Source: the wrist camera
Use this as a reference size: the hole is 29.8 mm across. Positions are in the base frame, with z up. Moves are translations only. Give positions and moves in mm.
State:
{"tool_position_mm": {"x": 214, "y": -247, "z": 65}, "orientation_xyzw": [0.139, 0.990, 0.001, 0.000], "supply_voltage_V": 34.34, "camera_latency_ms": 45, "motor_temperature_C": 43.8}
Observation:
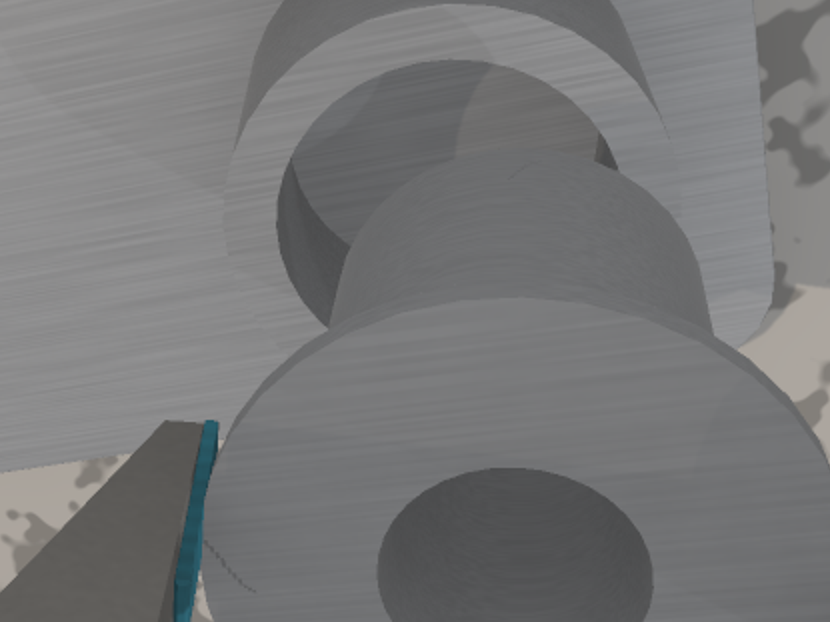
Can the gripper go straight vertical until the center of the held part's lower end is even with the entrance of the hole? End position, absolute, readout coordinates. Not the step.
{"x": 214, "y": -247, "z": 52}
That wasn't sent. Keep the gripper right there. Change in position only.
{"x": 0, "y": 0, "z": 0}
